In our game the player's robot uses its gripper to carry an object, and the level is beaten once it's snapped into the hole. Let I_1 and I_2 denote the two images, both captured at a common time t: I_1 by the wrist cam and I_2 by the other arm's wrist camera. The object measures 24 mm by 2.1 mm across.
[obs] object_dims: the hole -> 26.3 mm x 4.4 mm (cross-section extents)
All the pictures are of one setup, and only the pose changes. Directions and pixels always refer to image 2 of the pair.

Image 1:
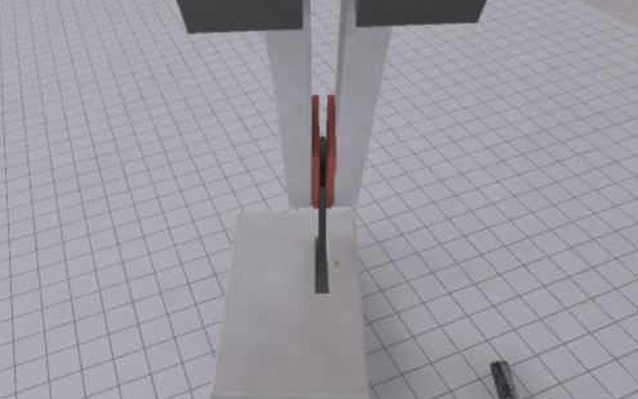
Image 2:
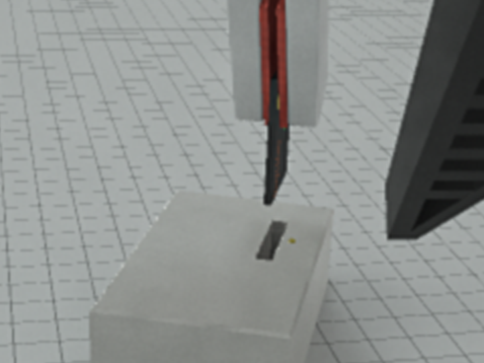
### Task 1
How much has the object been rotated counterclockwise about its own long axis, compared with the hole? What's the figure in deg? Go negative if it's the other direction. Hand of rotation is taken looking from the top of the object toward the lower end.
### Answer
0
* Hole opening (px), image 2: (272, 239)
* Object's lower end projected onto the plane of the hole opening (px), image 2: (272, 239)
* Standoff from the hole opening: 14.1 mm

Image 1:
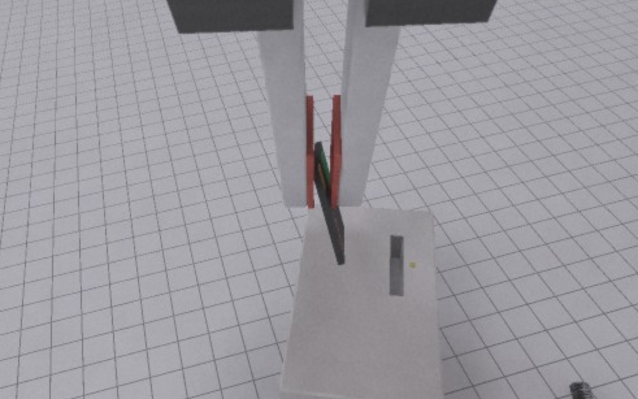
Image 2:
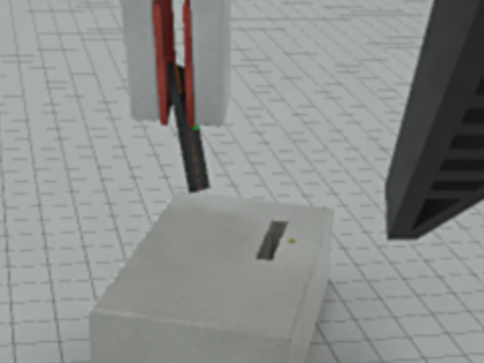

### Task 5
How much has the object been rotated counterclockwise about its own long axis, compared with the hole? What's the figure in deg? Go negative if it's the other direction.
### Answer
6
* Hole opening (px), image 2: (272, 239)
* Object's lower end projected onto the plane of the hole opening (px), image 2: (198, 237)
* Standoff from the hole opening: 13.1 mm

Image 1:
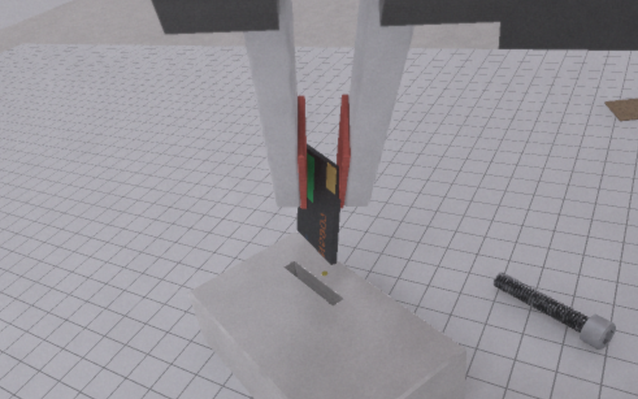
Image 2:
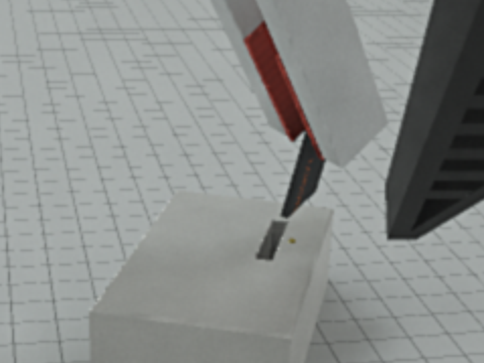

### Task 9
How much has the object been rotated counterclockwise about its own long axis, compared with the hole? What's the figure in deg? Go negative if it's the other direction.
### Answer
-10
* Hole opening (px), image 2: (272, 239)
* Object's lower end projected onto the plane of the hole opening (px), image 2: (296, 236)
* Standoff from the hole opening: 9.3 mm

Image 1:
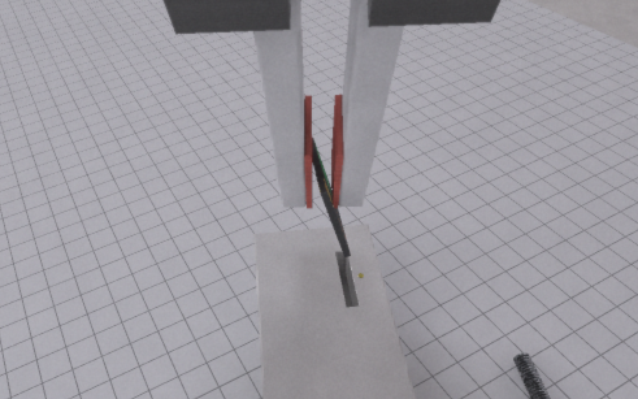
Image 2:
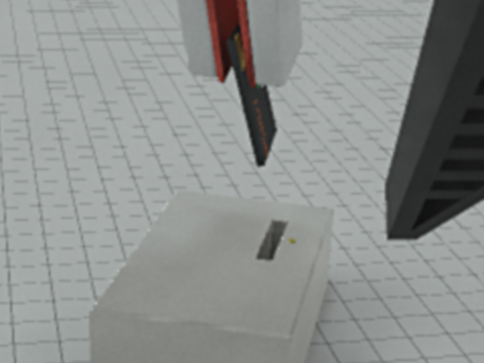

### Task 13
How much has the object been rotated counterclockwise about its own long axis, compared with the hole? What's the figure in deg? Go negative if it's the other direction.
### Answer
2
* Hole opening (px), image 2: (272, 239)
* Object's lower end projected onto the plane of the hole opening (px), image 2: (262, 236)
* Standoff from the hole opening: 24.5 mm

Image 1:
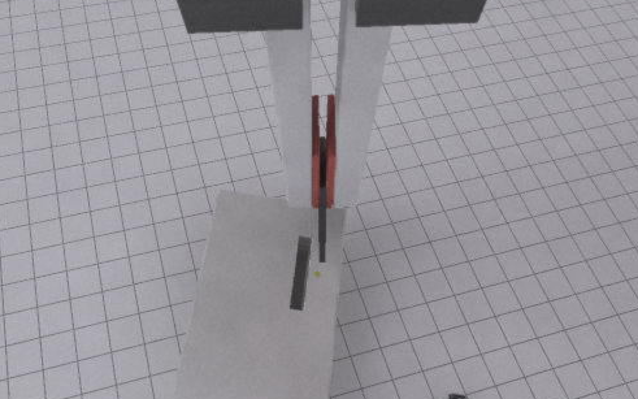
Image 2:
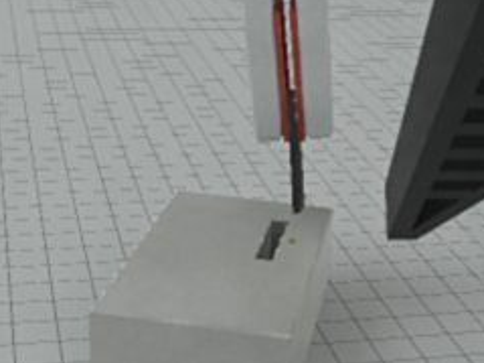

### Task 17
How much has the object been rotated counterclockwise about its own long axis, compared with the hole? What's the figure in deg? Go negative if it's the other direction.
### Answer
5
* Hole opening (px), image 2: (272, 239)
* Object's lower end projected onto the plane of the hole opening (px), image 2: (297, 223)
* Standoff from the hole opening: 4.1 mm

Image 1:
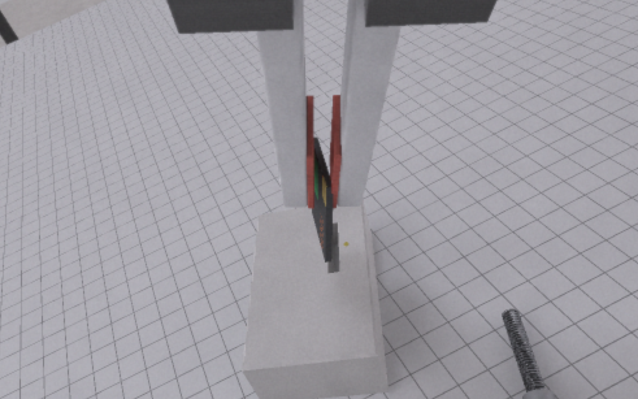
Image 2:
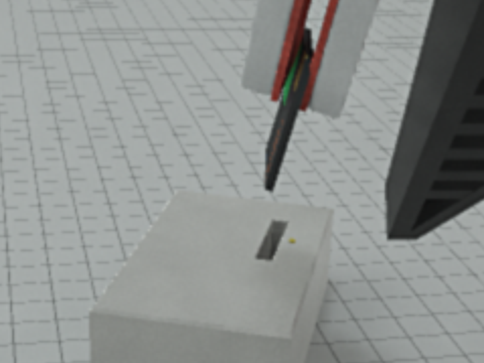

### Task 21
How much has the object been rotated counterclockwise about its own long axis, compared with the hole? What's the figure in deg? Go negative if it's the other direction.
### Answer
10
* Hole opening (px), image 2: (272, 239)
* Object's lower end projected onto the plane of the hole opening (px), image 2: (263, 269)
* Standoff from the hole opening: 26.1 mm
